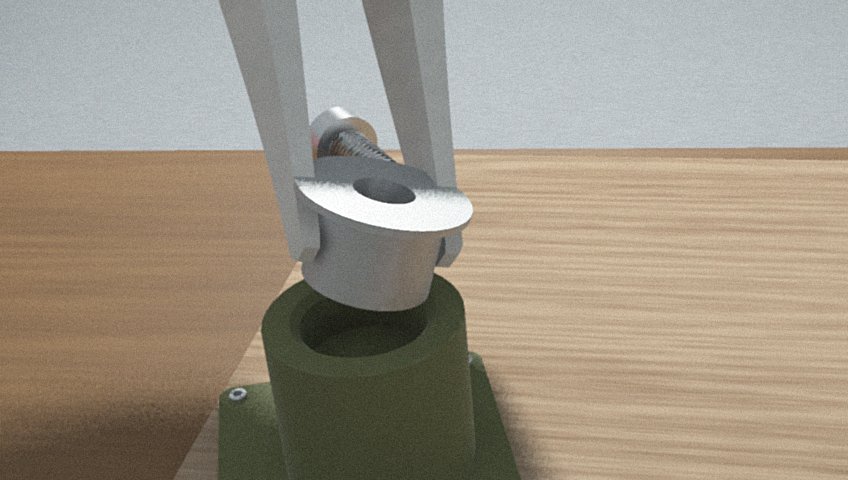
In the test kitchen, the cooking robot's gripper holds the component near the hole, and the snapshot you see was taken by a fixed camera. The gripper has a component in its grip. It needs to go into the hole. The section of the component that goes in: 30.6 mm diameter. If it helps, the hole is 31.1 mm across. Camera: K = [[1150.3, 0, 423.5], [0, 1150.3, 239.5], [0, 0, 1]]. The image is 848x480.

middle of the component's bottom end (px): [365, 279]
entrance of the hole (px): [362, 314]
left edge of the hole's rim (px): [297, 322]
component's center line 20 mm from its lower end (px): [382, 201]
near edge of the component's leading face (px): [371, 309]
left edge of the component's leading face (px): [301, 269]
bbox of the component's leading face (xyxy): [301, 249, 428, 310]
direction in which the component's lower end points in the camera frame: [-0.21, 0.90, 0.39]
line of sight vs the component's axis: 64°
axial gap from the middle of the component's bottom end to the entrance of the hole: 8.7 mm
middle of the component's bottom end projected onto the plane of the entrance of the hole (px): [369, 309]
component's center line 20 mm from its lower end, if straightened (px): [355, 204]
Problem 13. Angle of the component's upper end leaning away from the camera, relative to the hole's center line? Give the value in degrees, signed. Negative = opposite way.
4
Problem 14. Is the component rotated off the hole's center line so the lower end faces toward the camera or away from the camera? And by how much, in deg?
toward, 4°
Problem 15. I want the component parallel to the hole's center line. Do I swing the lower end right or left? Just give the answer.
right
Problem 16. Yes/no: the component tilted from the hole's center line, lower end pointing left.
yes
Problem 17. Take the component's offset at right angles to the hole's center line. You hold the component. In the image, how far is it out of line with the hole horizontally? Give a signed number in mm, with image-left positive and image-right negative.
-1.7 mm
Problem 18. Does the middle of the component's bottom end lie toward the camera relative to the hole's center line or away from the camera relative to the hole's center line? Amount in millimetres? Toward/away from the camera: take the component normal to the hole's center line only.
away, 1.6 mm
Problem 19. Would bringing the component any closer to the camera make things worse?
No
